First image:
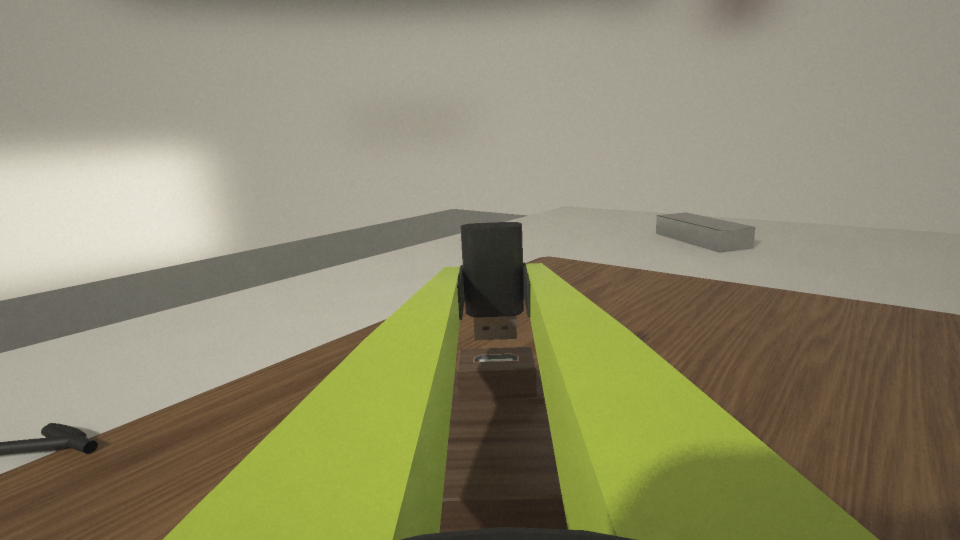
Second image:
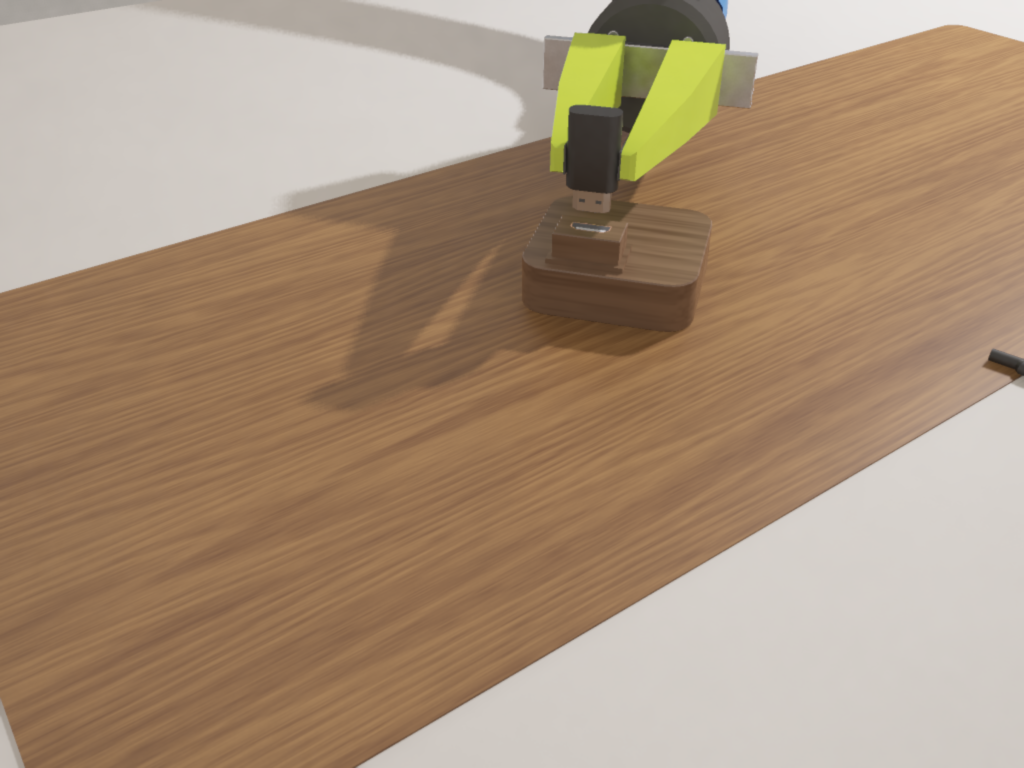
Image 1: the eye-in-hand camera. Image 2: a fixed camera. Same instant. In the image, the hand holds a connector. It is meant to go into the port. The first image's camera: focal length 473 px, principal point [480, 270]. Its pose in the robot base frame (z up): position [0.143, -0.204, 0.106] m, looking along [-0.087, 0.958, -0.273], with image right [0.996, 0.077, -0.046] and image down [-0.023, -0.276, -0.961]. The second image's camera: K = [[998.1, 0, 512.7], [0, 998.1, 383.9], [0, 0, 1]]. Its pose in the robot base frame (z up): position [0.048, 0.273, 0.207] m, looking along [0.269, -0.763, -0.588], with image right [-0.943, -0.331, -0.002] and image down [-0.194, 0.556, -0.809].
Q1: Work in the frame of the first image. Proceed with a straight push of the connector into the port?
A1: Yes. It's lined up and straight, so slide it straight in.
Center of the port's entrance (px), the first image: [496, 357]
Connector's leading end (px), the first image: [495, 337]
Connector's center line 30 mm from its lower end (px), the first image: [492, 250]
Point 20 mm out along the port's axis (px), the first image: [493, 302]
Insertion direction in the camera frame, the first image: [0.05, 0.96, 0.27]
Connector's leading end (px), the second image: [590, 209]
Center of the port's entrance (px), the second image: [590, 227]
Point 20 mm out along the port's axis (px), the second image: [592, 178]
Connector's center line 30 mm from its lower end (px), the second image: [594, 132]
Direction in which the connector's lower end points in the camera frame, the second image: [0.00, 0.81, 0.59]
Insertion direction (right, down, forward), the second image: [0.00, 0.81, 0.59]
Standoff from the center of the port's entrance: 8 mm
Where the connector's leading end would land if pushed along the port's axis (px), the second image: [590, 227]
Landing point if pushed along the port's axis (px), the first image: [496, 357]
